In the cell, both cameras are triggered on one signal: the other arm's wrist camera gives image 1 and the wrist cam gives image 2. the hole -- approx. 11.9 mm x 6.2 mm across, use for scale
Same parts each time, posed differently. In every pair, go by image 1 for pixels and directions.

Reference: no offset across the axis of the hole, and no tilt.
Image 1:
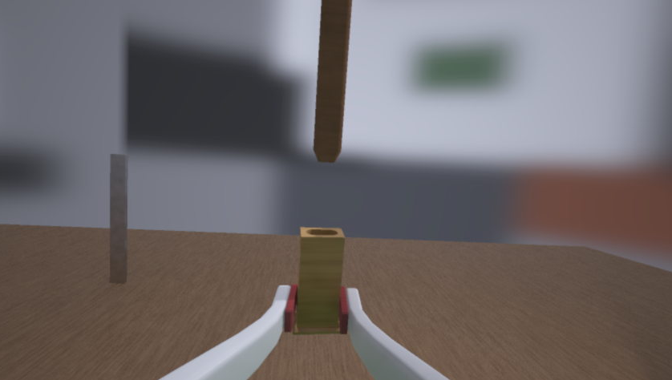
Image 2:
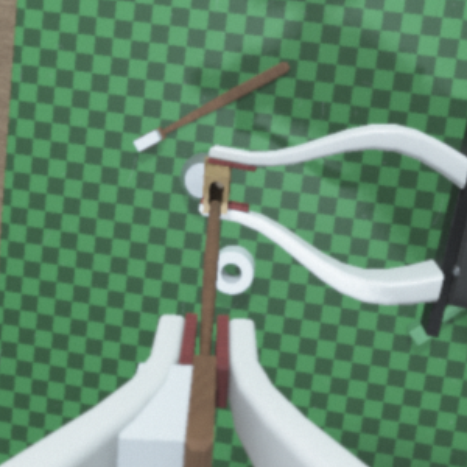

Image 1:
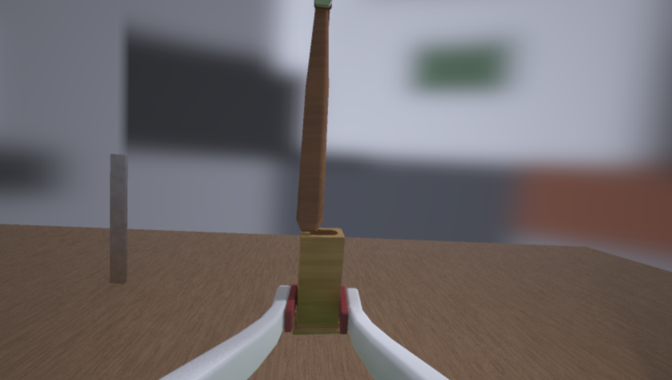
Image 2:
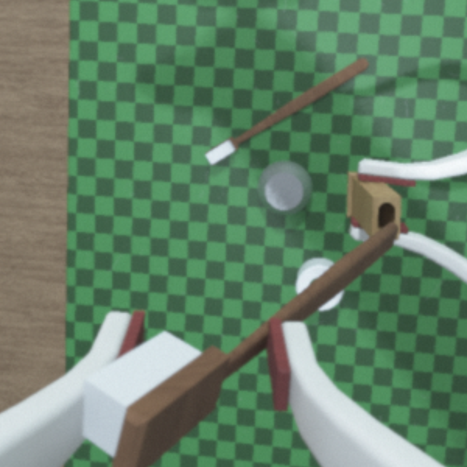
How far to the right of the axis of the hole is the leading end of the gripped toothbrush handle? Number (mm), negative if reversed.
-5

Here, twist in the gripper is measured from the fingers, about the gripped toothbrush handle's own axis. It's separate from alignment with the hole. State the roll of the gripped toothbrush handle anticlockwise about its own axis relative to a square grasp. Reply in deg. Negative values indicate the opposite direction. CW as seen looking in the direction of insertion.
-12.2

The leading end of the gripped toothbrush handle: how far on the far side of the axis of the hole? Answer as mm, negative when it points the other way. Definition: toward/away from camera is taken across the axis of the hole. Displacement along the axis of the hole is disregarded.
-3

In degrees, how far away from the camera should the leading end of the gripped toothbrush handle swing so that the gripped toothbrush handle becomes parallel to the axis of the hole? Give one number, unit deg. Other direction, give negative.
30.1

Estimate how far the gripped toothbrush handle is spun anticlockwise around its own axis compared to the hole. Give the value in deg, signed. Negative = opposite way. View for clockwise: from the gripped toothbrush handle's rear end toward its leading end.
-16.0
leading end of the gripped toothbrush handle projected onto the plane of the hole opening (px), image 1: (308, 234)
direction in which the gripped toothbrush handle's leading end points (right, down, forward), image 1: [-0.03, 0.95, -0.30]

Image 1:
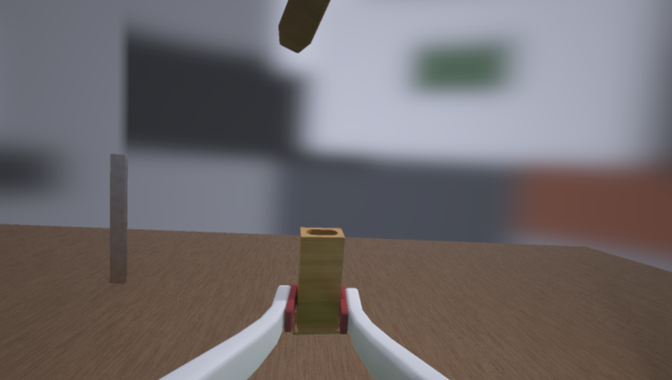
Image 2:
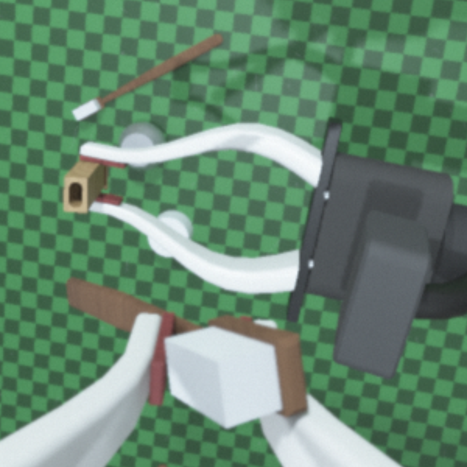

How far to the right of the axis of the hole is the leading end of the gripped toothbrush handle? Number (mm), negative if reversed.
-13

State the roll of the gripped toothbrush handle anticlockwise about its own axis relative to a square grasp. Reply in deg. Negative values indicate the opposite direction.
12.4

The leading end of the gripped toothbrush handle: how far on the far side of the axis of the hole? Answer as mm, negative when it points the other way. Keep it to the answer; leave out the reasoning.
-14

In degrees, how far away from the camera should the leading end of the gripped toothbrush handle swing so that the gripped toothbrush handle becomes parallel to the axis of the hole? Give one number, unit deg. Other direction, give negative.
-26.5

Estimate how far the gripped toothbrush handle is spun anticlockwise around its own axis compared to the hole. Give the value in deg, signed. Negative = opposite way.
7.3
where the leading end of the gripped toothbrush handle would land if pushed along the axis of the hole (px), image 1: (282, 245)
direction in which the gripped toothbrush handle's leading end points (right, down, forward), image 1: [-0.47, 0.69, 0.54]
